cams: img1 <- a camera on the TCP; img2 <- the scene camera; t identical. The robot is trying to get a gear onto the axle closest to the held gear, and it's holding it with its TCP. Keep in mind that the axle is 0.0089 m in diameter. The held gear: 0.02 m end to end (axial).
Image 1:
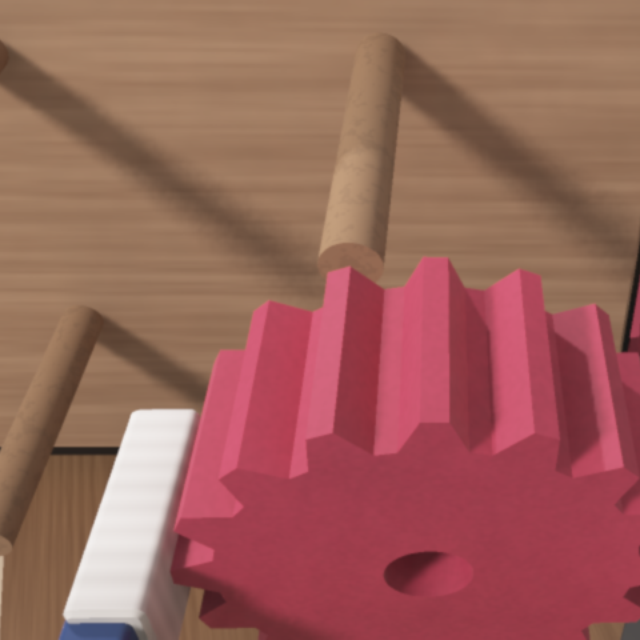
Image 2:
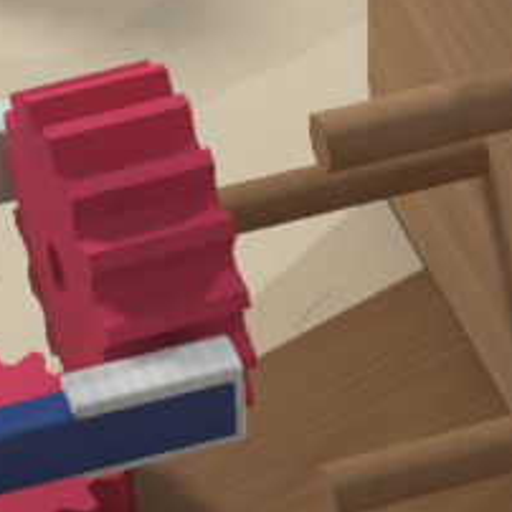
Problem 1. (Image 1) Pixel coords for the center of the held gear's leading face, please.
(430, 411)

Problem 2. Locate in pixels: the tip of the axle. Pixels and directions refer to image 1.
(350, 266)

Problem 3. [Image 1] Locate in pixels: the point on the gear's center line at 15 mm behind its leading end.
(429, 531)

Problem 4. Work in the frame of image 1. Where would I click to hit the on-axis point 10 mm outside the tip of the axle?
(342, 322)

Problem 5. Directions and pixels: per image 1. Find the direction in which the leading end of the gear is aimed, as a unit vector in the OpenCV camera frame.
[-0.04, -0.62, 0.78]

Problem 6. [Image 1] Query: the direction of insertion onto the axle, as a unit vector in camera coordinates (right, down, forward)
[-0.02, -0.62, 0.78]

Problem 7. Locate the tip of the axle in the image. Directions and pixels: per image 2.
(318, 144)

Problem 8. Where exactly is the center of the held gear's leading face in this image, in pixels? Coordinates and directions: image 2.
(194, 238)

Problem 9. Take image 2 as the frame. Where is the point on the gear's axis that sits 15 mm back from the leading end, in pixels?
(90, 265)

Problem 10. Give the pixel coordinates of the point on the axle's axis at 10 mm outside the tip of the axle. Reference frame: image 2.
(252, 160)

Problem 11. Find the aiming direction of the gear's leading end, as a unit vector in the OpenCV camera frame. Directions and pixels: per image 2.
[0.94, -0.26, 0.21]

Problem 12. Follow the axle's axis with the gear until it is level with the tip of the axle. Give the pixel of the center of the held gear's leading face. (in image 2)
(346, 202)

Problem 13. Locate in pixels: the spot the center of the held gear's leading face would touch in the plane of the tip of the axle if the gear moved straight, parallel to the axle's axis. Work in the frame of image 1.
(436, 275)

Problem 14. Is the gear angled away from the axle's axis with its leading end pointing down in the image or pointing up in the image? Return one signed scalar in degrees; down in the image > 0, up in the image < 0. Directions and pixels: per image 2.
-1

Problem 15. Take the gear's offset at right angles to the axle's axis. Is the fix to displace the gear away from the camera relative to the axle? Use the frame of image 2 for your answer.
Yes

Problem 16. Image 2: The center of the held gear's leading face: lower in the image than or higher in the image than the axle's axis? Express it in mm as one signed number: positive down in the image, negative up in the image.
8.8

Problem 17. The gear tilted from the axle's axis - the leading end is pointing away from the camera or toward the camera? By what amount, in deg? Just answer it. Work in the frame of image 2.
away, 1°
